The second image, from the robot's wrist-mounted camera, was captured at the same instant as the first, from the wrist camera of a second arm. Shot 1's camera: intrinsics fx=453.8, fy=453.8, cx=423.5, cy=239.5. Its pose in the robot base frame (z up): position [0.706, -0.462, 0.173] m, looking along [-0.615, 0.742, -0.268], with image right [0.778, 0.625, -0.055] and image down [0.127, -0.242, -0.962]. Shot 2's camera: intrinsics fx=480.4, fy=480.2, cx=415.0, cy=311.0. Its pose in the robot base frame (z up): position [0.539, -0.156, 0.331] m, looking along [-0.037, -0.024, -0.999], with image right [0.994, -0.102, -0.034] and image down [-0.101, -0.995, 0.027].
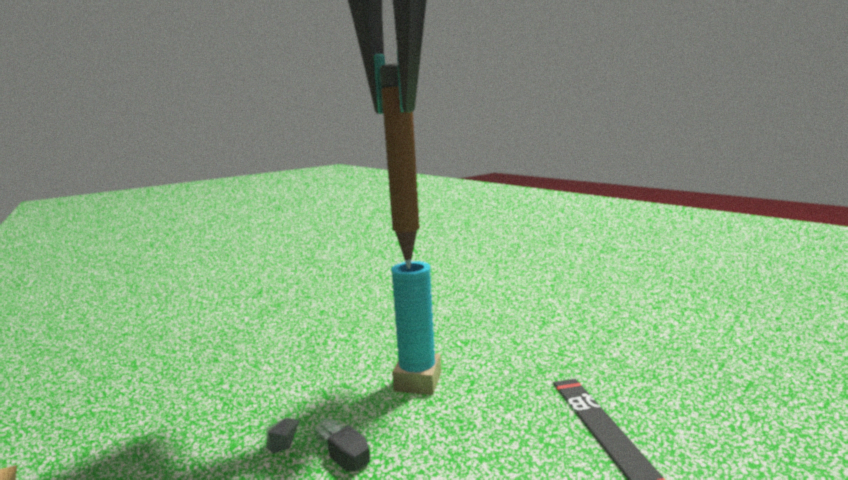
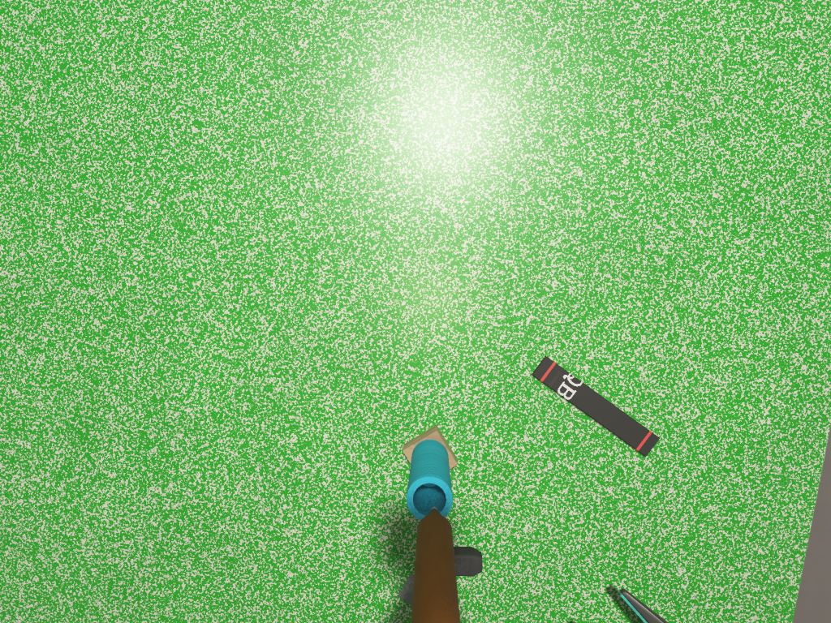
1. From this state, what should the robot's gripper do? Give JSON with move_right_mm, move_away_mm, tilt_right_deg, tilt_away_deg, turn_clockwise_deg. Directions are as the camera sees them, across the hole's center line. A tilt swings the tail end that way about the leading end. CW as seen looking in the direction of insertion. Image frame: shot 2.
{"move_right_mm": -2.5, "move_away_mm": -4.0, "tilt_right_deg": 0, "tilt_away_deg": 0, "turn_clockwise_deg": 0}
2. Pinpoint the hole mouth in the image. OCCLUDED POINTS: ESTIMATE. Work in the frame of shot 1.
(410, 267)
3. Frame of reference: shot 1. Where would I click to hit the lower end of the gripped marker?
(408, 268)
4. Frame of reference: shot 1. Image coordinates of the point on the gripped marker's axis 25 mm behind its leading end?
(406, 228)
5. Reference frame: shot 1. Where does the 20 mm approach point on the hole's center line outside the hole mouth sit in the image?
(408, 236)
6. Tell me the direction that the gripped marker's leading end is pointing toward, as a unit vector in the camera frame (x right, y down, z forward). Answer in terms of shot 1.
[0.05, 0.96, 0.27]
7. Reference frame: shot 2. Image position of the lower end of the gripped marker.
(434, 508)
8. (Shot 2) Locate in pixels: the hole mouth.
(429, 499)
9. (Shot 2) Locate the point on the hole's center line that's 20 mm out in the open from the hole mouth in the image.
(429, 516)
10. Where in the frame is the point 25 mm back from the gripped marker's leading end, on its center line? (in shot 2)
(434, 531)
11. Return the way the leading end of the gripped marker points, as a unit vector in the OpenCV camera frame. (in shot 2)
[0.03, -0.03, 1.00]
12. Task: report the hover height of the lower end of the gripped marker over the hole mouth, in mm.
1 mm
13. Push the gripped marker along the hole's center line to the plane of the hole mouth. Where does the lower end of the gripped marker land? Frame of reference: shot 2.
(434, 507)
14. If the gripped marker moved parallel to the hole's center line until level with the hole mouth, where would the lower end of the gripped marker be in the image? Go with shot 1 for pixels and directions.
(408, 270)
